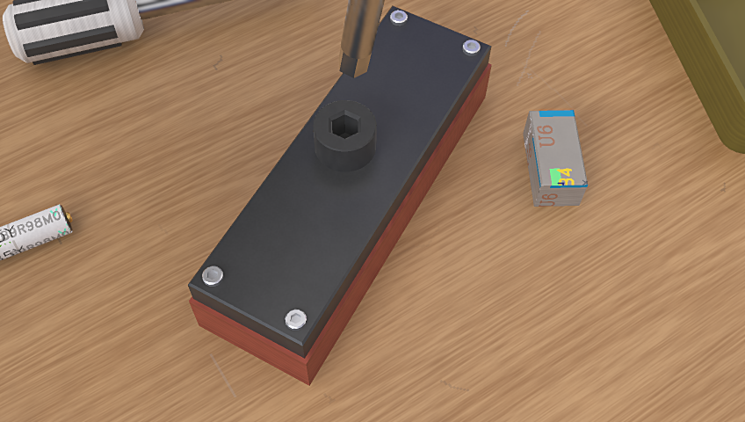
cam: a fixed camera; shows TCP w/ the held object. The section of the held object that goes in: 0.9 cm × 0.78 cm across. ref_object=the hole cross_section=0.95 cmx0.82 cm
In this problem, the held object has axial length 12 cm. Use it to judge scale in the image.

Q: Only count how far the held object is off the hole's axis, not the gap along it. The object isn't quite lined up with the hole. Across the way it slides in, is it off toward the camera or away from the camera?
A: toward

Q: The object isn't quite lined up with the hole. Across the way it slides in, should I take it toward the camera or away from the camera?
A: away

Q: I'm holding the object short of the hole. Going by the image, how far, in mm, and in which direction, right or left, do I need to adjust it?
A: 2.7 mm, left

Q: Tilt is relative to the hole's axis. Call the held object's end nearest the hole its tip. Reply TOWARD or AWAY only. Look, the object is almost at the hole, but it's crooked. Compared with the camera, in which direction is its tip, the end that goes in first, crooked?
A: AWAY

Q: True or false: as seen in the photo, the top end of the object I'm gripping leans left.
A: False

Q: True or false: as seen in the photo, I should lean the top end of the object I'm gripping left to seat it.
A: True

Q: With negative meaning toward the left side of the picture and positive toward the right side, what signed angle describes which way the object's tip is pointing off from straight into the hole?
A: -7°
